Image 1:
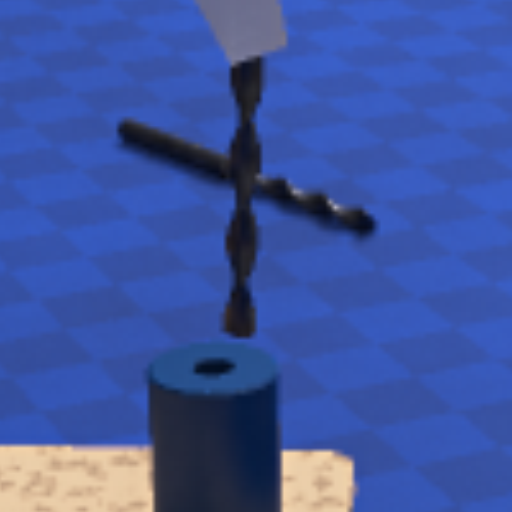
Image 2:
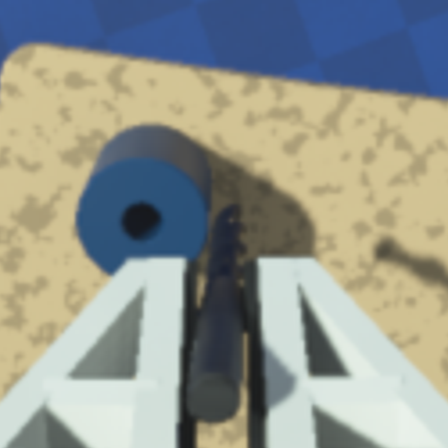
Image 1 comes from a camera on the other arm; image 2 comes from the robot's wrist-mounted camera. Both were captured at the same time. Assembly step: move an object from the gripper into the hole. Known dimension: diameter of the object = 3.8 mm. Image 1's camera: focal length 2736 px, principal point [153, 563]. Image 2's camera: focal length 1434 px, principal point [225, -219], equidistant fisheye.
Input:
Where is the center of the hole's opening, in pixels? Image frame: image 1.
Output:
[212, 366]
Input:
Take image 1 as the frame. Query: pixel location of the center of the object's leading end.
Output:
[238, 334]
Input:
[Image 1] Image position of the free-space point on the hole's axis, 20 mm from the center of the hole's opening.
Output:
[206, 208]
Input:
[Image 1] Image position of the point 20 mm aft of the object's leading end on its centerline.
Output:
[244, 166]
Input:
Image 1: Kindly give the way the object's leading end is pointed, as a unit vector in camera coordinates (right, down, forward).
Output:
[-0.02, 0.89, 0.45]
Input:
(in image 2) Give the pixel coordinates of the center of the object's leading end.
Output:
[231, 218]
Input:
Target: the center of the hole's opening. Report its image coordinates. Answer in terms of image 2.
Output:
[142, 222]
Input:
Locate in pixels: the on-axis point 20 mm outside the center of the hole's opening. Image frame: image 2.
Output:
[130, 272]
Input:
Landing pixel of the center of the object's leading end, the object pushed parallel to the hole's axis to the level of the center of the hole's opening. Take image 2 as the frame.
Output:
[231, 199]
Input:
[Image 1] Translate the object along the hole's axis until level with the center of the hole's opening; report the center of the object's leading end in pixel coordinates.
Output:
[240, 402]
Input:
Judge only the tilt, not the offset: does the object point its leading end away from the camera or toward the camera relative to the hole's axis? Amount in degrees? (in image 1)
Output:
toward, 1°
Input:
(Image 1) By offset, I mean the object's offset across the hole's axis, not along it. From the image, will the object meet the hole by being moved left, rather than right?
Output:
Yes
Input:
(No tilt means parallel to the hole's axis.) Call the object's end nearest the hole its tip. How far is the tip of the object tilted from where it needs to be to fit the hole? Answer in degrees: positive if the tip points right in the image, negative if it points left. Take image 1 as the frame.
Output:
-3°
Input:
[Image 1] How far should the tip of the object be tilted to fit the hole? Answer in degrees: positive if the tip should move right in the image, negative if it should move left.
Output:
+3°
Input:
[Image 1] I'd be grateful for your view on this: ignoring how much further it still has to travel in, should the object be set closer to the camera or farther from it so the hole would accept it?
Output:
farther
